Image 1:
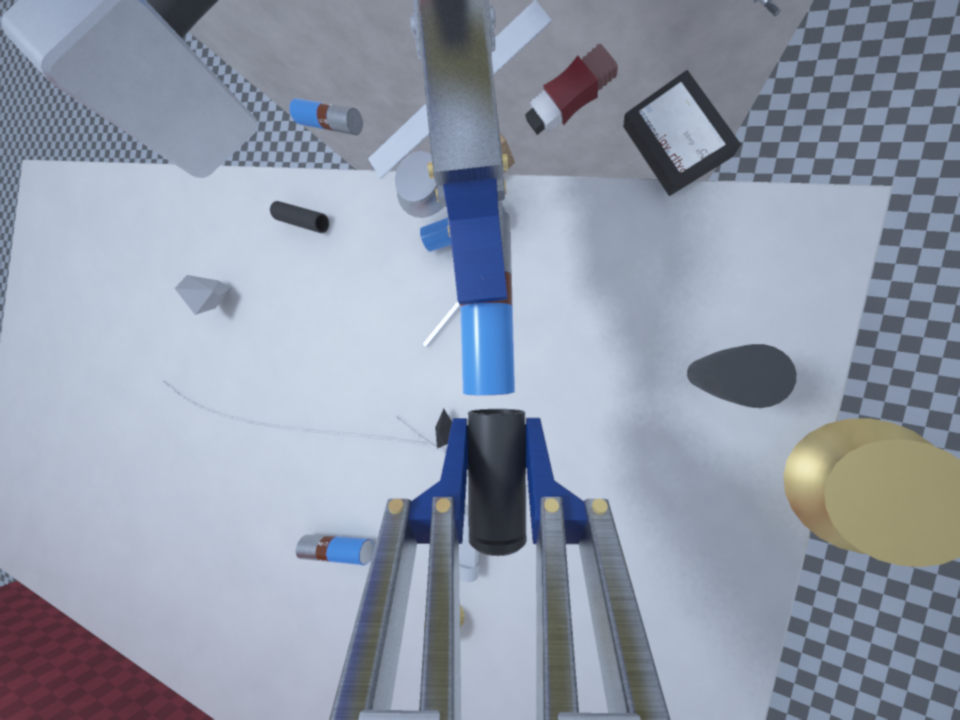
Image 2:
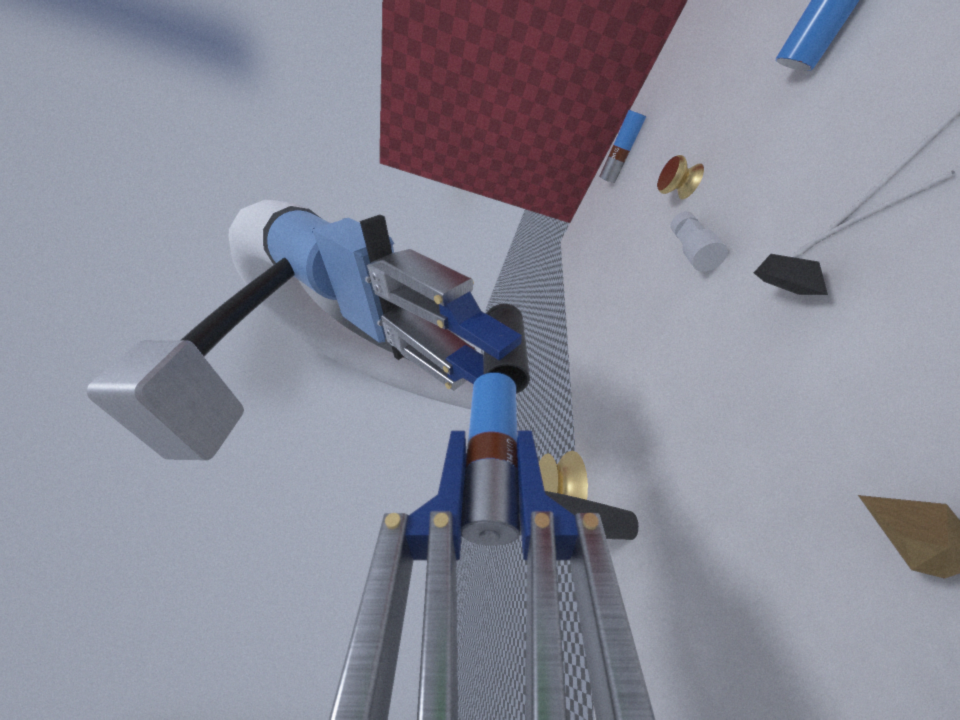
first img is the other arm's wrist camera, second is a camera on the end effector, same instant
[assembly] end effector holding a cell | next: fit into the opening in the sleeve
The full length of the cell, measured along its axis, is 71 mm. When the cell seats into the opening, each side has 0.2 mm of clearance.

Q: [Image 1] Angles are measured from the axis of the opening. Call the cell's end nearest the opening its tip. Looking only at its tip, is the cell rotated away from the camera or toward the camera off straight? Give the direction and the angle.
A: Away from the camera, 2°
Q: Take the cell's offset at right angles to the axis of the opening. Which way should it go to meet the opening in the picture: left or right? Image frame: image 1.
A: Right
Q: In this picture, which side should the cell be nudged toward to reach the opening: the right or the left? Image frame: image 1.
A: It should be nudged toward the right.
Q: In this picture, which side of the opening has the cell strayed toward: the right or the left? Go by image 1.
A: It has strayed toward the left.
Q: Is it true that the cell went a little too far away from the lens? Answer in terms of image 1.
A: No
